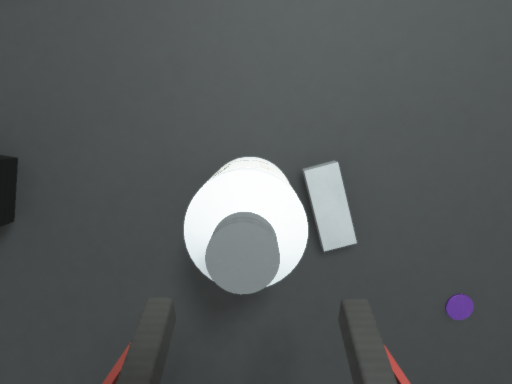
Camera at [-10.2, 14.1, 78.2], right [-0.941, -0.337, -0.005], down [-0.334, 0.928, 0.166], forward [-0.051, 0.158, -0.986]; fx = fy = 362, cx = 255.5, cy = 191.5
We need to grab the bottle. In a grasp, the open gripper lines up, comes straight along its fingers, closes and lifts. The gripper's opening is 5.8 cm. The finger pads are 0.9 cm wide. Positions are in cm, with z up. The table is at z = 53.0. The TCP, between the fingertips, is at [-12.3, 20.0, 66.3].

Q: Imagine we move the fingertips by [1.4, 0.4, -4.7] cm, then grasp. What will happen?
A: A finger hits the bottle on the way in.
